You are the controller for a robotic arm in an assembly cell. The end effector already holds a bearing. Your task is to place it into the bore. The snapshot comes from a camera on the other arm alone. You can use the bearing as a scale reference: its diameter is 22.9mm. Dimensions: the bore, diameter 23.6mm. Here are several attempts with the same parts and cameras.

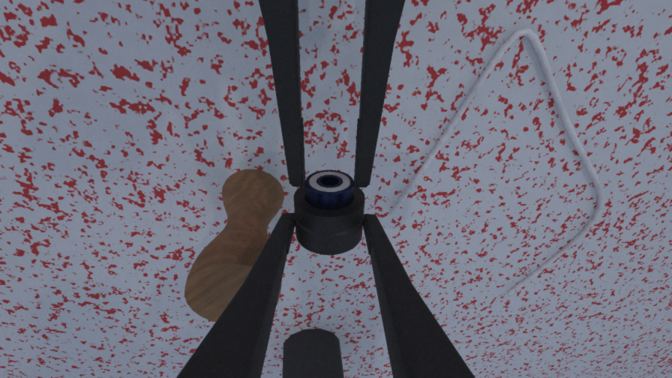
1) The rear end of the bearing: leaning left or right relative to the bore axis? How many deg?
0°

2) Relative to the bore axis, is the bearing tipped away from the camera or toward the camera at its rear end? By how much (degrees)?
0°

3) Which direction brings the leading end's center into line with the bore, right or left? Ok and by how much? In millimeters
0.0 mm

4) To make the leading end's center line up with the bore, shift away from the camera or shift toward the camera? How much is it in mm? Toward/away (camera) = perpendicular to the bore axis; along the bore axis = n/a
Toward, 0.1 mm

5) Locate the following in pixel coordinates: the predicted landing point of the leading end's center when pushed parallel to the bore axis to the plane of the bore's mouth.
(329, 195)

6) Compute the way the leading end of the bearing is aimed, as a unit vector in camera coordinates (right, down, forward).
[-0.02, 0.86, 0.52]

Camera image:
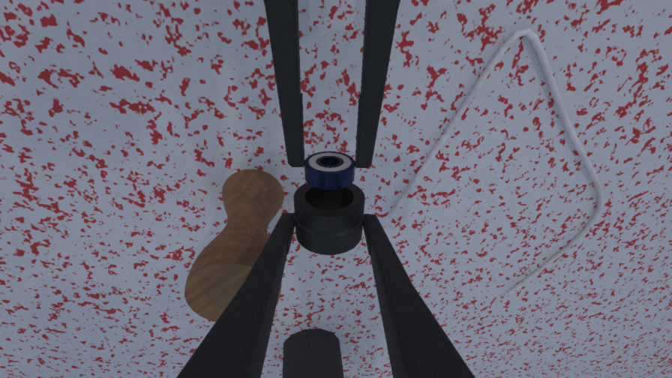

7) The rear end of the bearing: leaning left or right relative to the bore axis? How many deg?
0°

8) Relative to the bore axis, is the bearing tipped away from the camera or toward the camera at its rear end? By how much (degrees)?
0°

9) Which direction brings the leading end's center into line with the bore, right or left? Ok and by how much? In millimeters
0.0 mm

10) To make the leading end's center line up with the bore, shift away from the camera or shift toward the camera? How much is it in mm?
0.0 mm

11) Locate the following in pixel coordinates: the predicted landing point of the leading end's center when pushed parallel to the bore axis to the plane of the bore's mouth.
(329, 195)

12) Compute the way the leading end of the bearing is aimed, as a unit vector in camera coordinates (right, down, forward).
[-0.02, 0.86, 0.52]

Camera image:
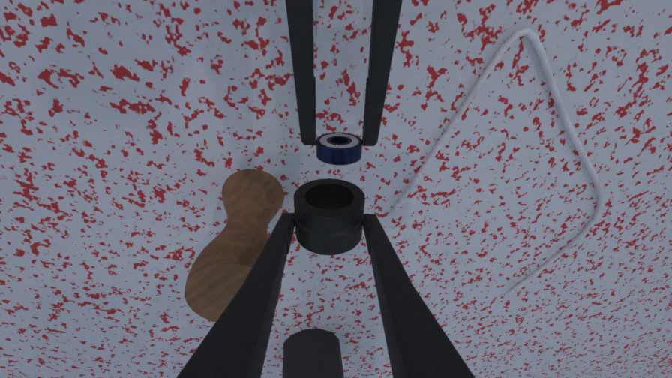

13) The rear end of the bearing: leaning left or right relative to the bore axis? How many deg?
0°

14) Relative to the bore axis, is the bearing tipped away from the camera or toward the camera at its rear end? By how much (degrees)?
0°

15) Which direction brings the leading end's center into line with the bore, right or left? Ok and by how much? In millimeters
Left, 4.2 mm

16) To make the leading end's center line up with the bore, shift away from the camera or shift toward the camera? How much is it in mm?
Toward, 17.5 mm

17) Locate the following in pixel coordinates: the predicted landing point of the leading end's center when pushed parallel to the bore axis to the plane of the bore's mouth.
(338, 178)

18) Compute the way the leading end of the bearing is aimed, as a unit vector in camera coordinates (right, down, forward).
[-0.02, 0.86, 0.52]
